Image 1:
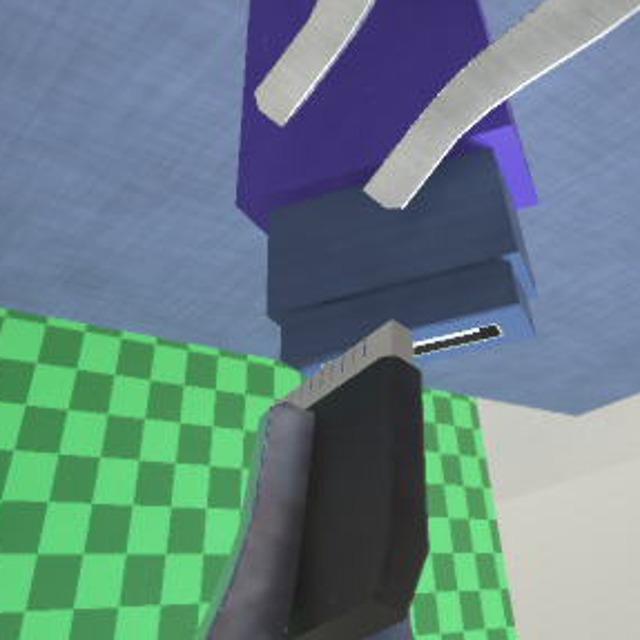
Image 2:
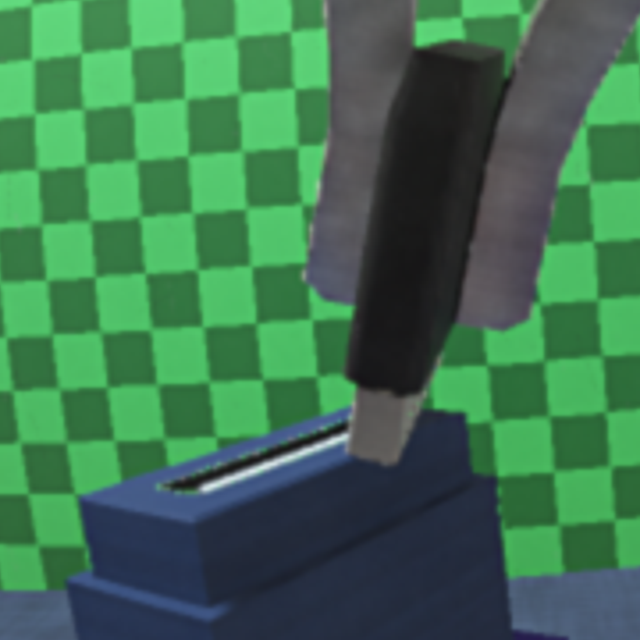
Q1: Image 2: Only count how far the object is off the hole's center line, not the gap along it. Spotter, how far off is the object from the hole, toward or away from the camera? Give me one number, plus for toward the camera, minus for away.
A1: -4.5 mm

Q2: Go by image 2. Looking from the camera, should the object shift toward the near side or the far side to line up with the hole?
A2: Near side

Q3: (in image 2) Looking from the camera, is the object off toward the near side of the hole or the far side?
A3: Far side

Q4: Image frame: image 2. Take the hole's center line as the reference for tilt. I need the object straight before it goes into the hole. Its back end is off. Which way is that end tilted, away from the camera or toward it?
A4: Toward the camera.

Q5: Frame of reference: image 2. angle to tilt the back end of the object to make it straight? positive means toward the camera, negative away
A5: -12°

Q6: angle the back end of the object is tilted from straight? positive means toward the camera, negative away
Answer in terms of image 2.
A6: +12°

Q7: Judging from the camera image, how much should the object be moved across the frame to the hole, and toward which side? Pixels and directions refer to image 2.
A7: 12.2 mm toward the left

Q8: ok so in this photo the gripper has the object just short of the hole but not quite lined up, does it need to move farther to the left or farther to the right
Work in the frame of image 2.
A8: farther to the left

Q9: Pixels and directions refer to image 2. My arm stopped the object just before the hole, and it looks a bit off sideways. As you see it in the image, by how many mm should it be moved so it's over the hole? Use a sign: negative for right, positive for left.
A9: +12.2 mm

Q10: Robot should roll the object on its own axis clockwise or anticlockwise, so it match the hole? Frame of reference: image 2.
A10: clockwise

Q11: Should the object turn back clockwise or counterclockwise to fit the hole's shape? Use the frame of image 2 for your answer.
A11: clockwise

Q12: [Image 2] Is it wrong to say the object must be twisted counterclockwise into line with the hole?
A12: Yes

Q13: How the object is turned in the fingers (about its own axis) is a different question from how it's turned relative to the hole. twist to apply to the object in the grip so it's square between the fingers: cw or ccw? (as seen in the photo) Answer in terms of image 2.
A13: ccw

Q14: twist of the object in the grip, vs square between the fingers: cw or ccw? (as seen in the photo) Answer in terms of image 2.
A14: cw

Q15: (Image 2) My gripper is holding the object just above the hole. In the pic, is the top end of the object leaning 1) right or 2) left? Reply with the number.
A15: 1
